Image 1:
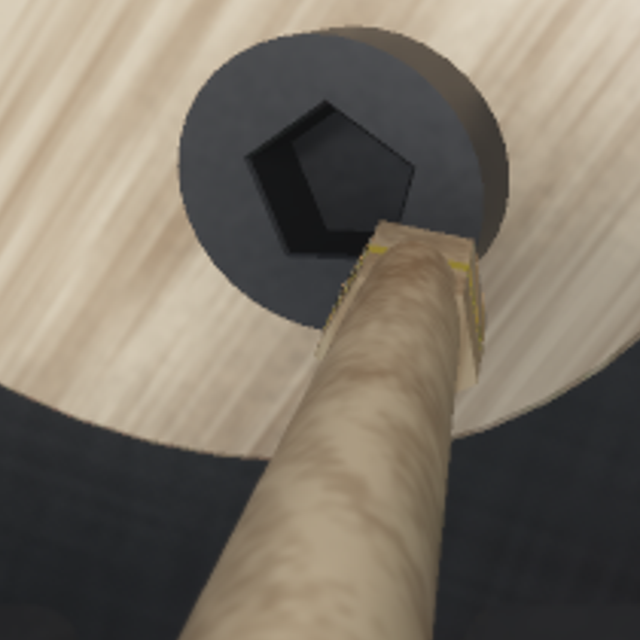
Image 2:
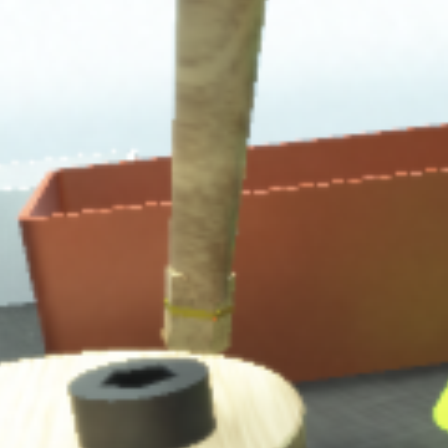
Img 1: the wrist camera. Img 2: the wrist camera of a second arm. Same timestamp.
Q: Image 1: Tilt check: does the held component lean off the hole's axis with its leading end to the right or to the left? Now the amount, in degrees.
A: Left, 9°
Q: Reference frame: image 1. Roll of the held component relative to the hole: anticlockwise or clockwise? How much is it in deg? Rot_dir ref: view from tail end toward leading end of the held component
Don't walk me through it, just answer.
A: Anticlockwise, 23°
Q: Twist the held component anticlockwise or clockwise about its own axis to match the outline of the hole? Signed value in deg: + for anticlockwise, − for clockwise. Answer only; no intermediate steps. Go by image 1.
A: -23
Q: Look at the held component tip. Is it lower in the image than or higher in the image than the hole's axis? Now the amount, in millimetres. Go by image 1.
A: Lower, 7.1 mm
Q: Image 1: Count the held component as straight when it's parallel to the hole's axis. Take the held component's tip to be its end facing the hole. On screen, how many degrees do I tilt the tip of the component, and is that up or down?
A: 8°, down
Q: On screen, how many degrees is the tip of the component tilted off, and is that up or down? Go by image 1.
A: 8°, up
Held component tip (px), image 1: (418, 283)
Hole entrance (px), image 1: (332, 189)
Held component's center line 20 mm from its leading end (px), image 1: (387, 395)
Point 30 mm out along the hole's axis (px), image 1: (159, 281)
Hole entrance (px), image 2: (138, 376)
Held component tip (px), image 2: (193, 347)
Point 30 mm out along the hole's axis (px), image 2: (108, 193)
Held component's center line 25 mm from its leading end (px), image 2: (205, 192)
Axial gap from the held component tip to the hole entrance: 4.1 mm
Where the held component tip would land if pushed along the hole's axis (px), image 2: (197, 370)
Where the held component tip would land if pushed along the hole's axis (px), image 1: (432, 271)
